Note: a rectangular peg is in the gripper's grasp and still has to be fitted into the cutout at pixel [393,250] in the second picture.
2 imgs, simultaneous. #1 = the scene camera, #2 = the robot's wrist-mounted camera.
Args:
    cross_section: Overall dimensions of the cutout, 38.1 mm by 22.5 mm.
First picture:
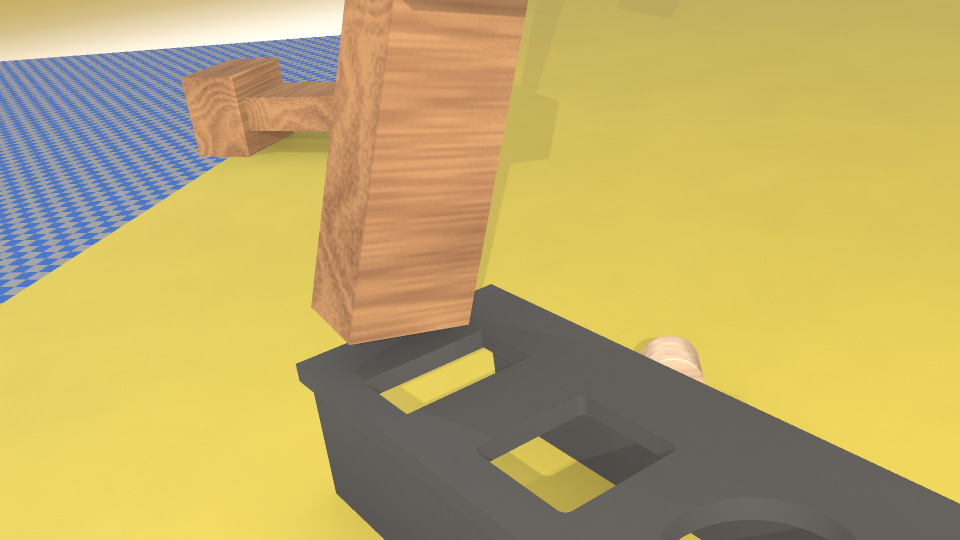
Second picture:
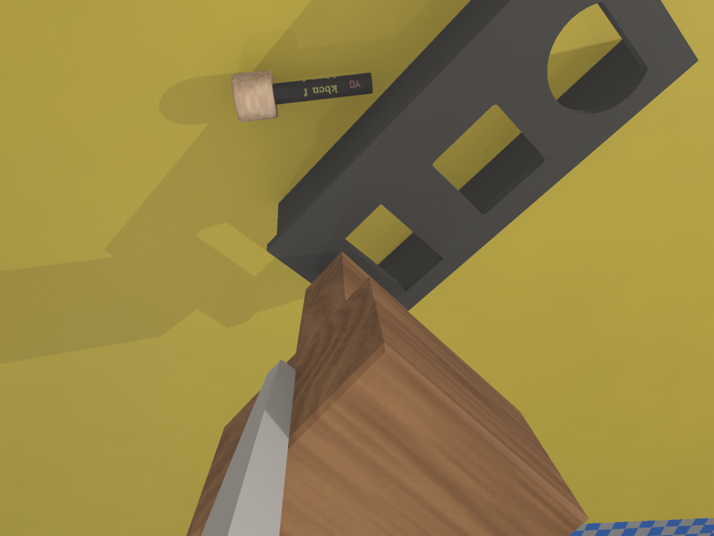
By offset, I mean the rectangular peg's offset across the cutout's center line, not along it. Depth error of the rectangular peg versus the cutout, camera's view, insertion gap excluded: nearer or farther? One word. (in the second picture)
farther
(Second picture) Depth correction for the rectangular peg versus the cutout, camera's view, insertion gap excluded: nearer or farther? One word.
nearer
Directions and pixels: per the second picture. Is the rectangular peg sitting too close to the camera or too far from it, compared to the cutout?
Too far
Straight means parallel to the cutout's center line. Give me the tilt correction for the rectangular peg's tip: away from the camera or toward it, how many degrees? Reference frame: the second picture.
Toward the camera, 17°
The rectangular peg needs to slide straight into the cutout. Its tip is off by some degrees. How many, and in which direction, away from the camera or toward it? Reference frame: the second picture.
17 degrees, away from the camera.
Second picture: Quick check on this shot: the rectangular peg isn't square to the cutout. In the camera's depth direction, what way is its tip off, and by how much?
Away from the camera, 17°
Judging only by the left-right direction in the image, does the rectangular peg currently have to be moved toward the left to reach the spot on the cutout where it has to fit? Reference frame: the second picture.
No
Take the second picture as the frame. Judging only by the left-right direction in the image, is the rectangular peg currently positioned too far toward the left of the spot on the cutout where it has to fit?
Yes
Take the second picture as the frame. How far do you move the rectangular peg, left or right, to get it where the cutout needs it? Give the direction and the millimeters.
19.6 mm right
